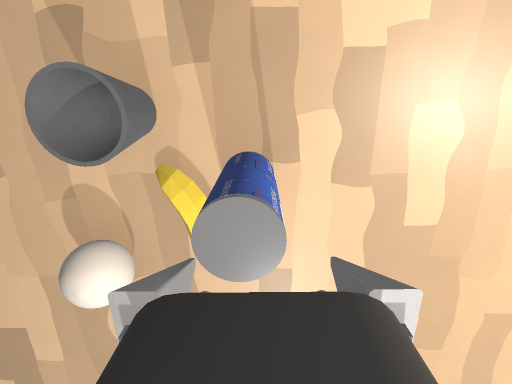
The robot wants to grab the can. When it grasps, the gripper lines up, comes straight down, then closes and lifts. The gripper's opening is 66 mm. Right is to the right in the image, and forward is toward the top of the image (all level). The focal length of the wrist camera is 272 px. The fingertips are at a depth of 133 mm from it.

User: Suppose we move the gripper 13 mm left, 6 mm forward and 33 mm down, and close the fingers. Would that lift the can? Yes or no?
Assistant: Yes

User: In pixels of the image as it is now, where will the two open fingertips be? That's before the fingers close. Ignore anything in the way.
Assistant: (185, 221) and (295, 220)

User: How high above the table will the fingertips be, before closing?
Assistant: 119 mm

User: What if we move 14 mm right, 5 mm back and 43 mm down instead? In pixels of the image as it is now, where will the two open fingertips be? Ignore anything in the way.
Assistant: (231, 231) and (334, 230)

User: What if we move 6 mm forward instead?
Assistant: (194, 251) and (331, 250)

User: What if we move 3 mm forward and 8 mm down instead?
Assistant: (198, 249) and (327, 247)
